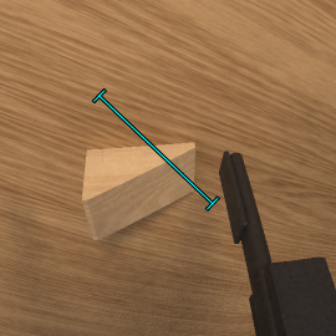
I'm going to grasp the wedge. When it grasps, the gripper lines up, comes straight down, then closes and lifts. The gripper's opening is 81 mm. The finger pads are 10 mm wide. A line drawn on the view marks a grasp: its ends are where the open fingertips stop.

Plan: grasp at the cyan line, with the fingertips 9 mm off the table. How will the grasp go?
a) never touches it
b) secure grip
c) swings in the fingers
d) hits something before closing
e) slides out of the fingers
e
